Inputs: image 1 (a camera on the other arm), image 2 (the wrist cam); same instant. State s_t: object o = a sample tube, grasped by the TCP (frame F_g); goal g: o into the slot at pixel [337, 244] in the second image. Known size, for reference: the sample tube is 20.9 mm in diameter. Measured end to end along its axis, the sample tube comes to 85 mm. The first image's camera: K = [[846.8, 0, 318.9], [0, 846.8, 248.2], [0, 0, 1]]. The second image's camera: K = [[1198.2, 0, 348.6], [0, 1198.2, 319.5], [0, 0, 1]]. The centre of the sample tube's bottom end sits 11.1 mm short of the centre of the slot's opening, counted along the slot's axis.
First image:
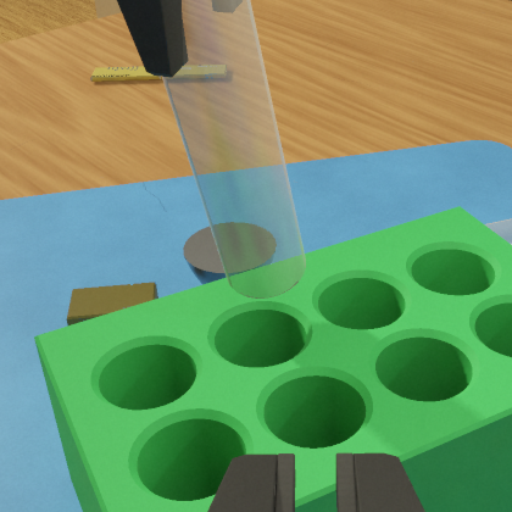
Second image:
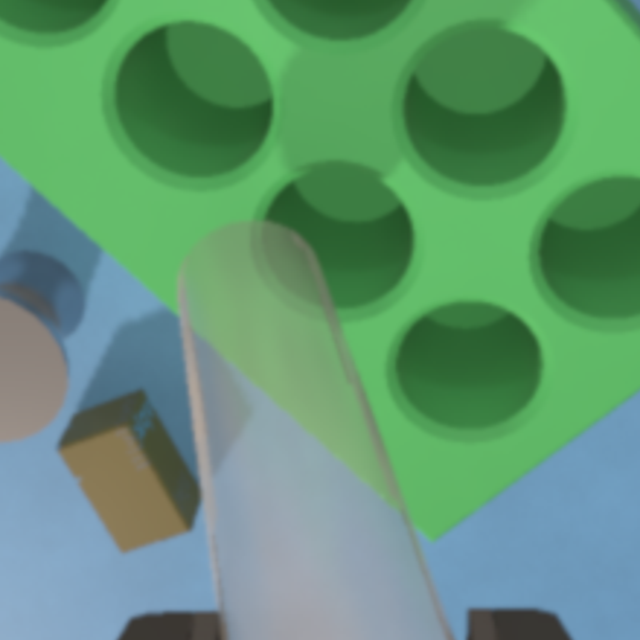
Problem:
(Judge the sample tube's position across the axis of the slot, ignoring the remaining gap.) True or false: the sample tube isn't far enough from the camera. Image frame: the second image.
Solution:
False

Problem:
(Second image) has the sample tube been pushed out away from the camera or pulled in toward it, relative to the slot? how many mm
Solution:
pushed out away from the camera, 5 mm

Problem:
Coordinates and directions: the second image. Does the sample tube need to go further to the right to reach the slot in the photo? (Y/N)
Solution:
Y

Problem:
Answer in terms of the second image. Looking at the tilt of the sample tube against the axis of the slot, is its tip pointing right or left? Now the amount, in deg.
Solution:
15° left

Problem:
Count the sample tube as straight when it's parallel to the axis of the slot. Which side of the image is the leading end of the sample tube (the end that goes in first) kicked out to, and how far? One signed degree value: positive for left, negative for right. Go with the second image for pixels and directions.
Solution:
15°
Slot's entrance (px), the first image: [260, 332]
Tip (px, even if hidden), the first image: [266, 269]
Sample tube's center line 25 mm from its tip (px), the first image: [248, 199]
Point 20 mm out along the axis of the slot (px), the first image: [255, 267]
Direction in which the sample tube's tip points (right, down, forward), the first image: [0.13, 0.68, 0.72]
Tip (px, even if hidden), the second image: [249, 283]
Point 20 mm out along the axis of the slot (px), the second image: [325, 301]
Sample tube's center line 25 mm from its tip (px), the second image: [271, 373]
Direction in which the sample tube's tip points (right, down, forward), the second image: [-0.18, -0.48, 0.86]
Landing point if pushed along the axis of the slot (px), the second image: [259, 253]
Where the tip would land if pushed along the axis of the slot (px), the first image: [268, 304]
